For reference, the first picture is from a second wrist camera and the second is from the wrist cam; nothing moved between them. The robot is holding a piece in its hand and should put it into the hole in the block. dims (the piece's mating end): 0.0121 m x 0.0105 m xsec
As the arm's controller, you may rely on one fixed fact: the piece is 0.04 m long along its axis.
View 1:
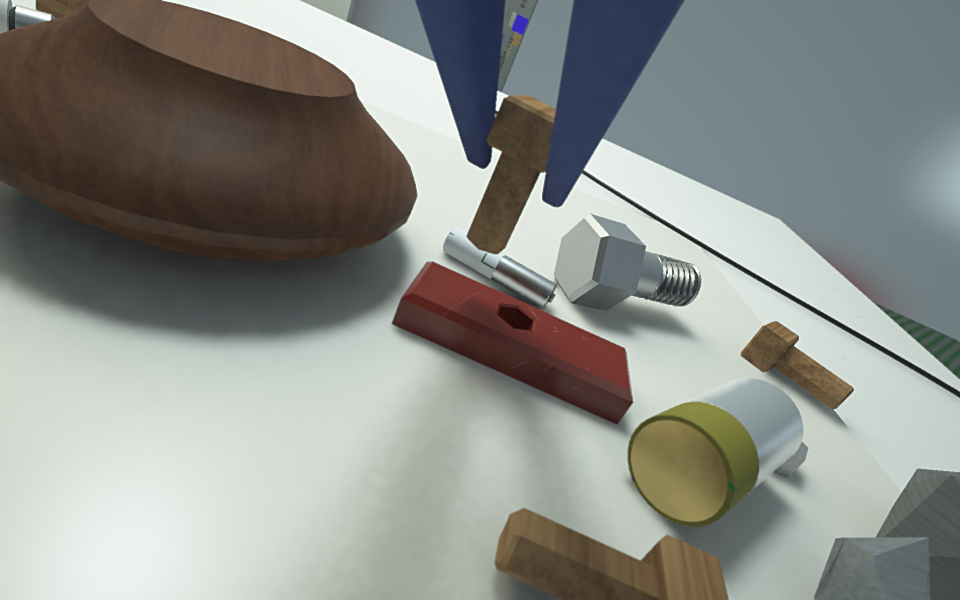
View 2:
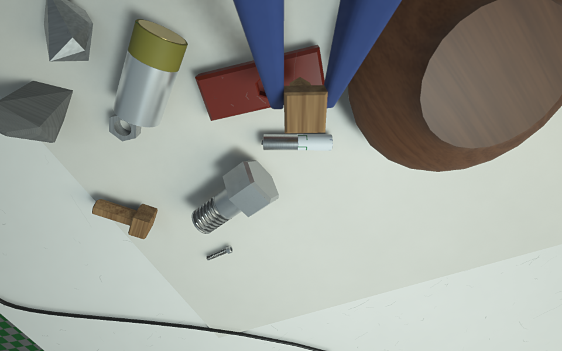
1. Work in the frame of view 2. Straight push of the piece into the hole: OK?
Not yet. Turn the piece 12° counterclockwise, as seen from its tail end. Shift the piece 17 mm left and 4 mm down in the image. Then slide it straight in.
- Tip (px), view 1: (484, 244)
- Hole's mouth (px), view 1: (516, 316)
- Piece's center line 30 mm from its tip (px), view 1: (528, 145)
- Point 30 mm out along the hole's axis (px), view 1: (561, 230)
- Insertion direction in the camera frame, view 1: [-0.37, 0.80, 0.48]
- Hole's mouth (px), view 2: (267, 87)
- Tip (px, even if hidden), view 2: (299, 88)
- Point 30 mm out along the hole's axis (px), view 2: (265, 103)
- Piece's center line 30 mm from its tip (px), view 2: (303, 106)
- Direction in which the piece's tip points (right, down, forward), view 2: [-0.01, -0.50, 0.86]
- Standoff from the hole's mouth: 17 mm
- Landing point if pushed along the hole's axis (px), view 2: (297, 80)
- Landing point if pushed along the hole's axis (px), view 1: (463, 292)
